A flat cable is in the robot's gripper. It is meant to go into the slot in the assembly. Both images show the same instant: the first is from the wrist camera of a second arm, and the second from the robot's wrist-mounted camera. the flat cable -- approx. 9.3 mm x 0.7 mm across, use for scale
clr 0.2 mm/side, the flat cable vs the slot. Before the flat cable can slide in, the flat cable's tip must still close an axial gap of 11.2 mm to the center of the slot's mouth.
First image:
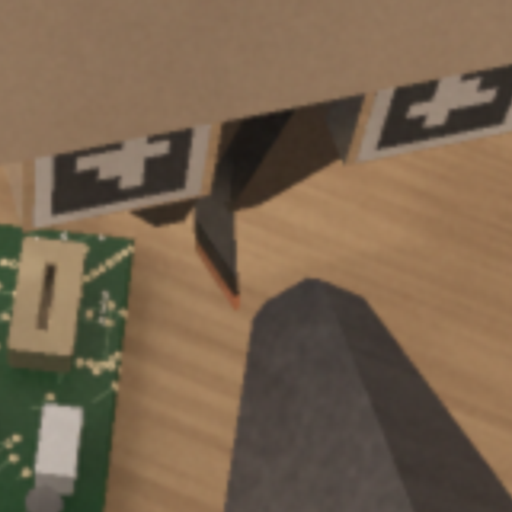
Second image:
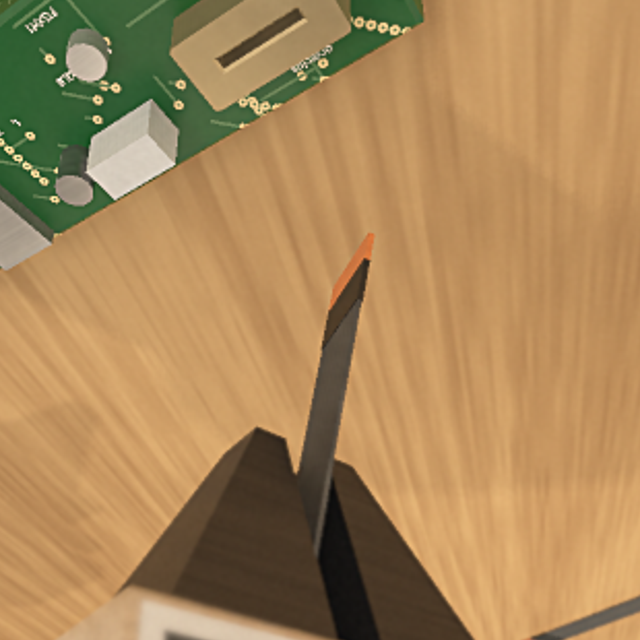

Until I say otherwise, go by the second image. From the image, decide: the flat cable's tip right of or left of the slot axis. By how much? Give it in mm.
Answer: right, 9.8 mm

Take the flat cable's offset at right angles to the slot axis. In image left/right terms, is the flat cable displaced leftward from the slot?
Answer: No

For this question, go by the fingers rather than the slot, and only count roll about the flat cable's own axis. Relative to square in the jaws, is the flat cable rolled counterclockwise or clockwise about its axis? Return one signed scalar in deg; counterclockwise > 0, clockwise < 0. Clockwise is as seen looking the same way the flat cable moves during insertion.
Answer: 15

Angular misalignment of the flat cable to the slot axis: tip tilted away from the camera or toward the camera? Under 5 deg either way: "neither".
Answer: neither

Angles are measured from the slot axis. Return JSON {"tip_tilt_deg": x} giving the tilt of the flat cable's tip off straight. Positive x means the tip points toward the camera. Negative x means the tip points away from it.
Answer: {"tip_tilt_deg": -3}

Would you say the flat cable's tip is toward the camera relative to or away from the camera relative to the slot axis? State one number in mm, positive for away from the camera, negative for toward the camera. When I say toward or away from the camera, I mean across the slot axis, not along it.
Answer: 18.8

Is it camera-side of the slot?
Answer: No.

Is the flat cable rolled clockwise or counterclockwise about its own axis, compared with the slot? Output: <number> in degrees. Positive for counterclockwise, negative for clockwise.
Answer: 35

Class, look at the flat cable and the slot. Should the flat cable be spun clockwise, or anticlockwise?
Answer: clockwise

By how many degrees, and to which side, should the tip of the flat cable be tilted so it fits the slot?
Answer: 9° to the left

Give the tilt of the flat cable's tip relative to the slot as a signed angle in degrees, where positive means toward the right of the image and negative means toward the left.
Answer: +9°
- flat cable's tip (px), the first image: (217, 279)
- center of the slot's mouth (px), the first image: (47, 295)
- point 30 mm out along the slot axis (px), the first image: (51, 165)
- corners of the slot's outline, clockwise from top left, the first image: (47, 262), (56, 263), (47, 328), (38, 327)
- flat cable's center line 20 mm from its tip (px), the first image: (212, 206)
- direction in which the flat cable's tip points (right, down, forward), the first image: [0.12, 0.37, 0.92]
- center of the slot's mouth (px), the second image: (259, 41)
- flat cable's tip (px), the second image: (353, 261)
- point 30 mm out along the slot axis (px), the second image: (252, 265)
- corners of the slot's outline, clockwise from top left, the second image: (216, 61), (297, 9), (304, 19), (223, 70)
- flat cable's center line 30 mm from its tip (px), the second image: (312, 480)
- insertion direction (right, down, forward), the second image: [0.00, -0.89, 0.45]
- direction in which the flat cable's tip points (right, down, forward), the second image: [0.17, -0.86, 0.49]
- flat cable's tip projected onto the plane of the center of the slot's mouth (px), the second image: (350, 191)
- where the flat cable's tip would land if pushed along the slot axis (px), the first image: (208, 323)
